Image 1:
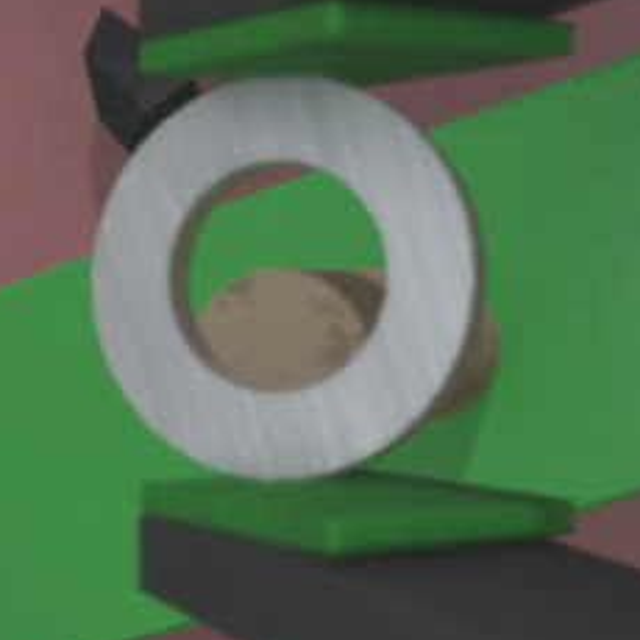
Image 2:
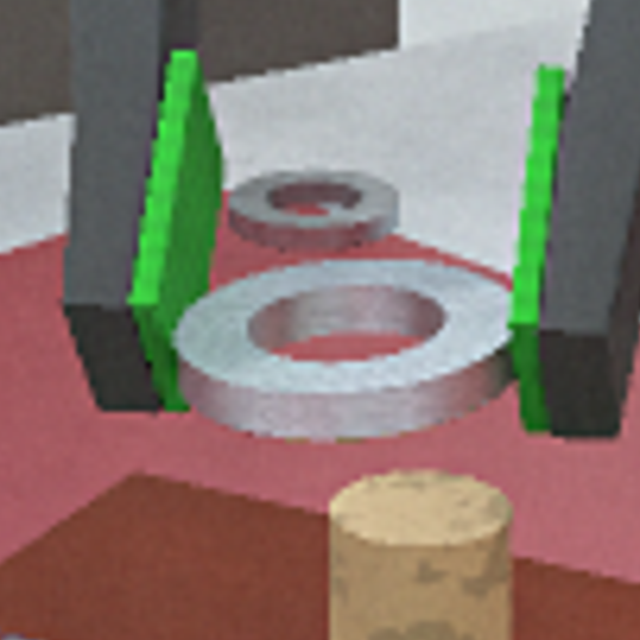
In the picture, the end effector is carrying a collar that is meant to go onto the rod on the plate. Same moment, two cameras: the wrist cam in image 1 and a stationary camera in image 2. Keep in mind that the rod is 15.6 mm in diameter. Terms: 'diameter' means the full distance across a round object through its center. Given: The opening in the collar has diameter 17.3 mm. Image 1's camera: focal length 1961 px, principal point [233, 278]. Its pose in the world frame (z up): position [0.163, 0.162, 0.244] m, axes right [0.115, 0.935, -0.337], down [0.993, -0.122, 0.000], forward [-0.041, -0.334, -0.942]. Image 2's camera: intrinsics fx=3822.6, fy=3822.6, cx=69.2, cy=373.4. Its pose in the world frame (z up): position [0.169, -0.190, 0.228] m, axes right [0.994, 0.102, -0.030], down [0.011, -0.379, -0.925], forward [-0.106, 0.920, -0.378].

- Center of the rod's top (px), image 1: [277, 364]
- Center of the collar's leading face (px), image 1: [295, 280]
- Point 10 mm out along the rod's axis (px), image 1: [236, 370]
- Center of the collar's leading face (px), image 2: [349, 370]
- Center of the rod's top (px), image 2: [420, 508]
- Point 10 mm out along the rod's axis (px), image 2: [421, 400]
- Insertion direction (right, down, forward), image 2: [0.03, 0.93, 0.38]
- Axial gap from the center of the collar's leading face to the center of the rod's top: 10 mm
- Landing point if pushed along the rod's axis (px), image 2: [349, 480]
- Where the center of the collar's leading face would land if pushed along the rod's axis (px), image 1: [335, 279]
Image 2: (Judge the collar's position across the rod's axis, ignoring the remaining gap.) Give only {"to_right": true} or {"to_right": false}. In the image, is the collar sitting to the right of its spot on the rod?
{"to_right": false}
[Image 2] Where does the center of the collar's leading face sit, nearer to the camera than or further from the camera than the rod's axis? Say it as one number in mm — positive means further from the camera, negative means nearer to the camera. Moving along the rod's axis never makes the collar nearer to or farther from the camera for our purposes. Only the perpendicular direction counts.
6
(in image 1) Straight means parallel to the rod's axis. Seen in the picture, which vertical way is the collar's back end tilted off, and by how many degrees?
Up, 4°
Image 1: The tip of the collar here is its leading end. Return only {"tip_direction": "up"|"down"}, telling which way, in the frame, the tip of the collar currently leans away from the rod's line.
{"tip_direction": "down"}
